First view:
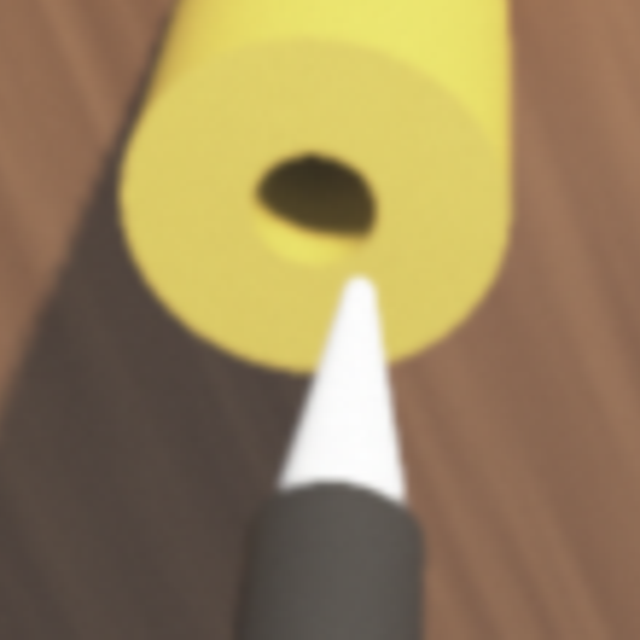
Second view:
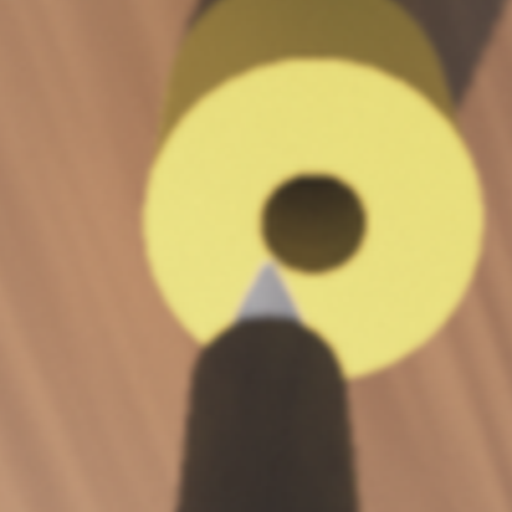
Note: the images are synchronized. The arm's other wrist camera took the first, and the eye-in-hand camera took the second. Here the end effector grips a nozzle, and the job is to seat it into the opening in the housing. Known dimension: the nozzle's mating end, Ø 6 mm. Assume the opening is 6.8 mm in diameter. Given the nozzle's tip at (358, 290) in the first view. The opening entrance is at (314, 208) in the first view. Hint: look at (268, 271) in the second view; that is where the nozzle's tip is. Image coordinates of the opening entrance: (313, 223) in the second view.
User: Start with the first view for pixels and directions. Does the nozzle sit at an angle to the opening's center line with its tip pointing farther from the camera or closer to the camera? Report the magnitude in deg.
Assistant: Closer, 3 degrees

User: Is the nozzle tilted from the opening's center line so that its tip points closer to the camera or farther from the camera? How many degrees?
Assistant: Closer, 3 degrees

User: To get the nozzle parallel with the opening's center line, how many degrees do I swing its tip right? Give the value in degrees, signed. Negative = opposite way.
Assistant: +1
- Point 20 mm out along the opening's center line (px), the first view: (286, 393)
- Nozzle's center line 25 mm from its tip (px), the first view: (332, 591)
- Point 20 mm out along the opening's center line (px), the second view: (321, 337)
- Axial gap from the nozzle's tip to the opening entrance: 9.3 mm
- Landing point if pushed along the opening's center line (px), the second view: (267, 223)
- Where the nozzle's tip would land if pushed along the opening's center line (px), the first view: (367, 210)

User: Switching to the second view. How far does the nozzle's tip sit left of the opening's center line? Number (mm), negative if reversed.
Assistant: +2.8

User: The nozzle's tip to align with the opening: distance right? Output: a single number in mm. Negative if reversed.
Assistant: +2.8
